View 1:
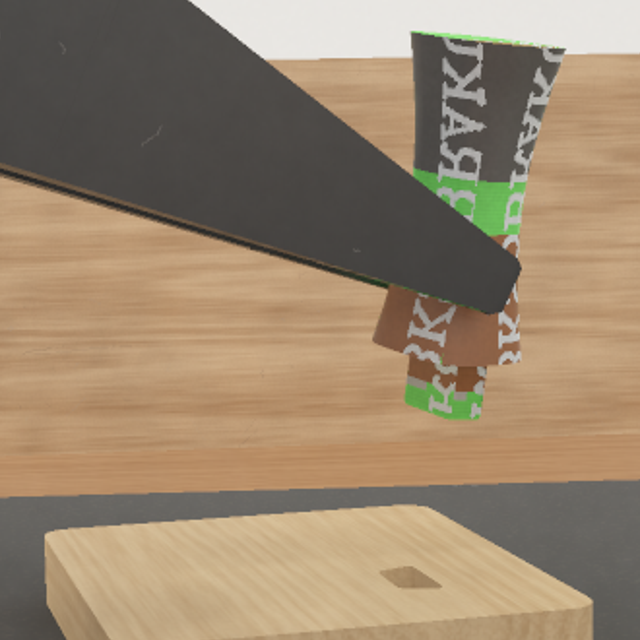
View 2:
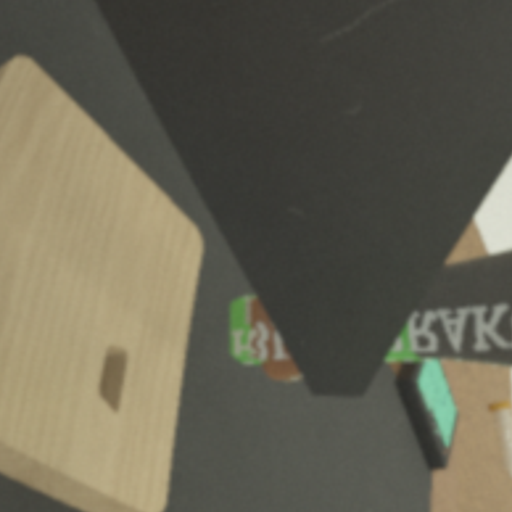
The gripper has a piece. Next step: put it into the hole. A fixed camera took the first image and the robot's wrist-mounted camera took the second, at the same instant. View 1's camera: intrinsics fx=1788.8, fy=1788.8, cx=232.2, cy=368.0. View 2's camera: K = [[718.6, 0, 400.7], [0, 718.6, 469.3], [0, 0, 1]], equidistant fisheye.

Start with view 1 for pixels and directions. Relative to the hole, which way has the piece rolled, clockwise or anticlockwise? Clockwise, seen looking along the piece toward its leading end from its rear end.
anticlockwise
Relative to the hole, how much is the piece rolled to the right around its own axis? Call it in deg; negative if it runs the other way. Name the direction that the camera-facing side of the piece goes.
+25
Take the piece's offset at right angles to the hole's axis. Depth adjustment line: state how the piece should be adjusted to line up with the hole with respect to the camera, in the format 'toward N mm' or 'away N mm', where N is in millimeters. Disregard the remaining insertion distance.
toward 10 mm
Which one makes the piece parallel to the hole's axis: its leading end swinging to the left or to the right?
right
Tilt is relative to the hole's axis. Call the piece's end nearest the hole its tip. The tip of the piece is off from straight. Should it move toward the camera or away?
toward
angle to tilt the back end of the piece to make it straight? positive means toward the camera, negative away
-5°
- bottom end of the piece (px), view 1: (437, 410)
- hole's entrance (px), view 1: (408, 578)
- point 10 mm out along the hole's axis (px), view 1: (407, 509)
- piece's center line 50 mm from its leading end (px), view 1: (483, 68)
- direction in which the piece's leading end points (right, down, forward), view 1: [-0.10, 0.97, 0.23]
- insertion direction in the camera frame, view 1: [0.02, 0.99, 0.12]
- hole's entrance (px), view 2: (113, 375)
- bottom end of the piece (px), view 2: (237, 329)
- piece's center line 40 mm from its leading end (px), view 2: (448, 313)
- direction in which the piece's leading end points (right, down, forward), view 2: [-0.95, 0.00, 0.30]
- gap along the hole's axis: 23 mm
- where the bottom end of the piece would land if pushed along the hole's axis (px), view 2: (144, 358)
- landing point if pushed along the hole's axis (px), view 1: (439, 562)
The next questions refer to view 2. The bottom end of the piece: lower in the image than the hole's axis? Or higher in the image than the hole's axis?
higher
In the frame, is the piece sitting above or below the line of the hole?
Above
